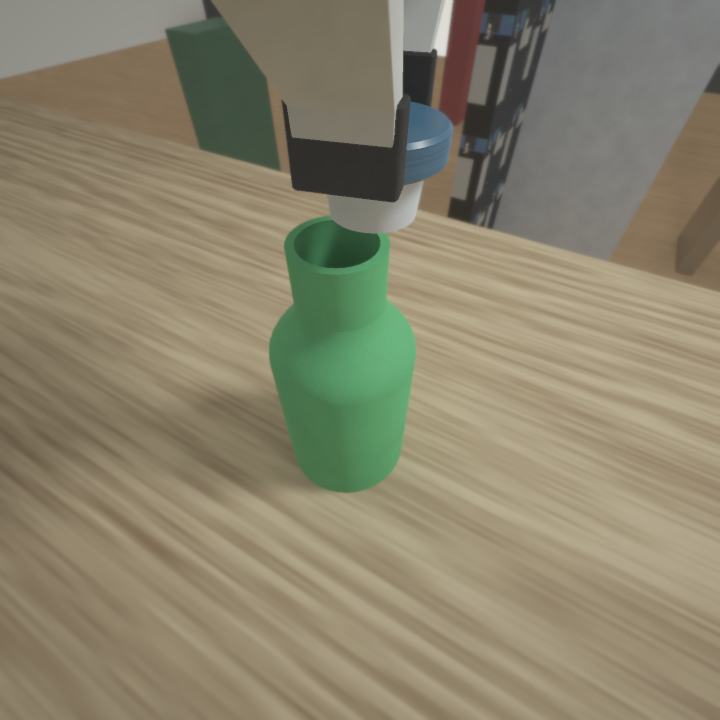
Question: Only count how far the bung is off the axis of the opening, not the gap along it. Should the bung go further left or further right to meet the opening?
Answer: left
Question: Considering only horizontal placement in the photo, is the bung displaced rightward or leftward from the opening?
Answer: It's displaced rightward.
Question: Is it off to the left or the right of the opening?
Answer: right
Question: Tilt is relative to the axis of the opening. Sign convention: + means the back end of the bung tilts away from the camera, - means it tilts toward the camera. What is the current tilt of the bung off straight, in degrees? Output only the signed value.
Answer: +2
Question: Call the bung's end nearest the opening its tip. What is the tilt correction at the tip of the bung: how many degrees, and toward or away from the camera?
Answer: 2° away from the camera
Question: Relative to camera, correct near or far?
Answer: Far
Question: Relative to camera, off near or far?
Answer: Near
